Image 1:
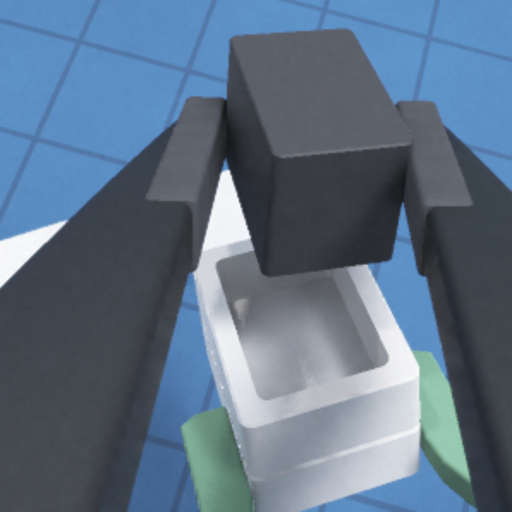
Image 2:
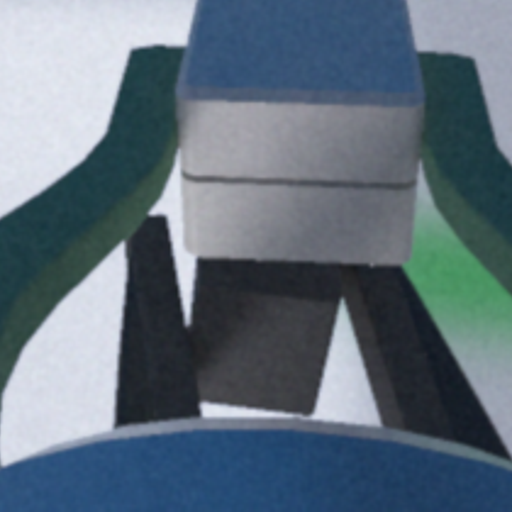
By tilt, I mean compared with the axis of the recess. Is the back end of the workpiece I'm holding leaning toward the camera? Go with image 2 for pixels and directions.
Yes.
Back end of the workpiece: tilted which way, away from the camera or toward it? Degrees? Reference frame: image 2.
Toward the camera, 3°
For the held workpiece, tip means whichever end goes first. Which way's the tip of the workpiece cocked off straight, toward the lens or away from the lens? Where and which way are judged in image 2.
Away
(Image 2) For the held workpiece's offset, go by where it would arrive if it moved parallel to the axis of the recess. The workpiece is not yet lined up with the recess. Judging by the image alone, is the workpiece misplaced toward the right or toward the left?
Toward the left
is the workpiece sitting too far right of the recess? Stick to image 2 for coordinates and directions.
no
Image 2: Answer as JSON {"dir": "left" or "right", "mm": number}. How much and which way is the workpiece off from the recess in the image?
{"dir": "left", "mm": 3.8}
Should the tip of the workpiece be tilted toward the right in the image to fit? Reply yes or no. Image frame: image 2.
no
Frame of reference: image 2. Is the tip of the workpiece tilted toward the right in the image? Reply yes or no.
yes
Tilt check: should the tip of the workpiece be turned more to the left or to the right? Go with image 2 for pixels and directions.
left
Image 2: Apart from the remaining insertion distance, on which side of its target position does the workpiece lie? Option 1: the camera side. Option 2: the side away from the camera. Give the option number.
2
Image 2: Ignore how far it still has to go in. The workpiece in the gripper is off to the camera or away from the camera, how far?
Away from the camera, 6.2 mm.
